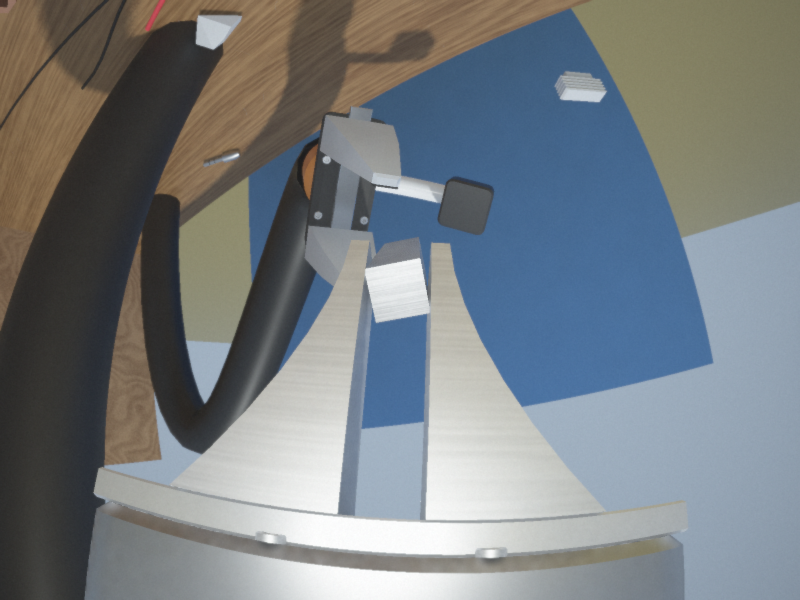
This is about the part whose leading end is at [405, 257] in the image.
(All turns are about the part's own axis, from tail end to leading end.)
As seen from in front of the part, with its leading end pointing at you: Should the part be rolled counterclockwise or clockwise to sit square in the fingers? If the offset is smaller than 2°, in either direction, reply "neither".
counterclockwise
